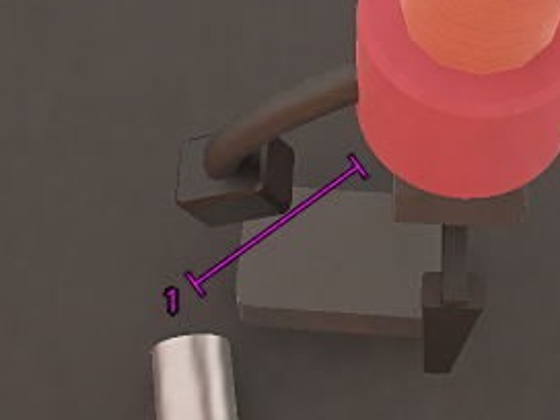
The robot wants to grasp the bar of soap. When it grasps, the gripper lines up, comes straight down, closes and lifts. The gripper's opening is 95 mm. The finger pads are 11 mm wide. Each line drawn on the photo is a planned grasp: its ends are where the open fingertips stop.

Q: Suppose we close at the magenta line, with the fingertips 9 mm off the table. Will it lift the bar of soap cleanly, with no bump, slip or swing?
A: No.
